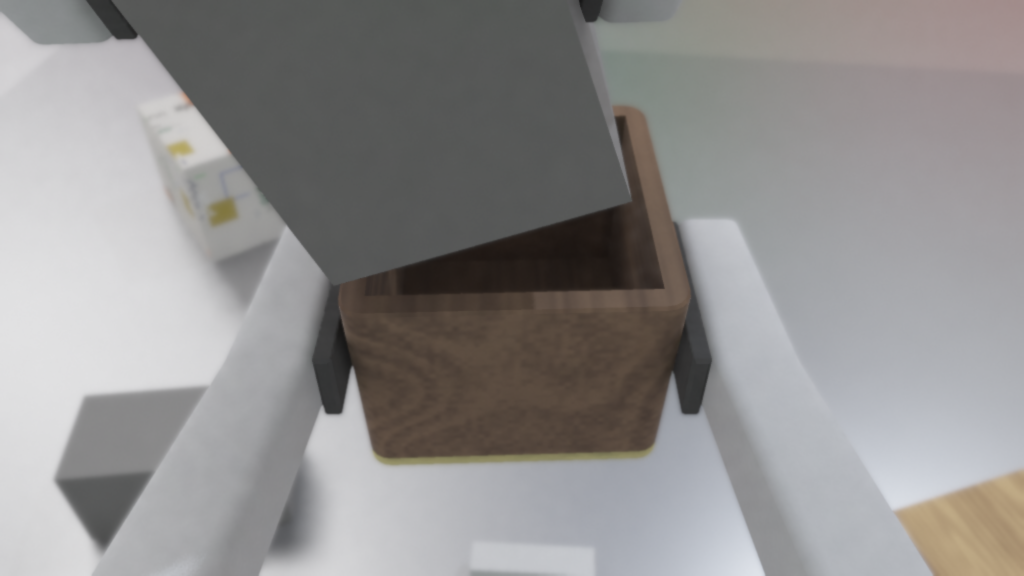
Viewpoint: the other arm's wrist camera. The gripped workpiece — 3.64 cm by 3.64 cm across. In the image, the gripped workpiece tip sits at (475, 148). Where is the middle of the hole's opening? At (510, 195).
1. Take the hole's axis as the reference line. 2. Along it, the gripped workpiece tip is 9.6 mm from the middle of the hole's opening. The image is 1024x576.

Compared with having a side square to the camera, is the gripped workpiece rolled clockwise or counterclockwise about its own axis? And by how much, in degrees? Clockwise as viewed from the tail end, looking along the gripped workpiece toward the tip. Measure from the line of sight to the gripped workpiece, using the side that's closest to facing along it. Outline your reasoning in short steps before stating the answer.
Across its tip, its midline runs from (349, 187) to (612, 105)
Square to the camera, that would run from (350, 210) to (602, 85)
So it's rolled about 15° clockwise
Final answer: Clockwise, 15°

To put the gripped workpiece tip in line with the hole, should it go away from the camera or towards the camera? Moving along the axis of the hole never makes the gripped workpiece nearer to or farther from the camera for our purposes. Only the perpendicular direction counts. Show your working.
Tip at (475, 148), hole at (510, 195)
Gap along the axis ≈ 9.6 mm
Pushed straight in, it lands at (477, 205)
Its miss has a component of 9.5 px towards the camera
Scale that way ≈ 4.69 px/mm
Offset = 9.5 / 4.69 = 2.0 mm
Final answer: Away

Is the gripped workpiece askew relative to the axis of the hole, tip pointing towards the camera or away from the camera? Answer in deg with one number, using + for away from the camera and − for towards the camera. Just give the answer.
+1
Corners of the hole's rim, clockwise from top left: (386, 119), (625, 115), (664, 289), (364, 296)
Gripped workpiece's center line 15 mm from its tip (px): (428, 52)
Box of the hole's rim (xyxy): [364, 115, 664, 296]
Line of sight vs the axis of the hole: 50°
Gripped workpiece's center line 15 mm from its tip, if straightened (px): (472, 43)
